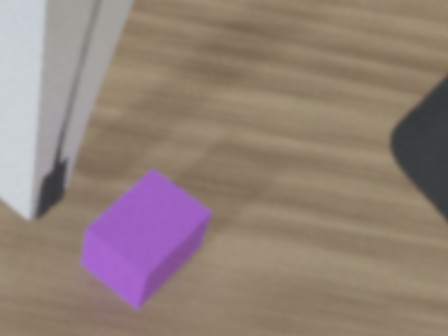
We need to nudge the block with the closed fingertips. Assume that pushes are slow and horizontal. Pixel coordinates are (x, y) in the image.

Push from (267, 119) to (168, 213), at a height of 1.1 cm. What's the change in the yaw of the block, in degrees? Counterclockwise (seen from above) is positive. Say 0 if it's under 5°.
0
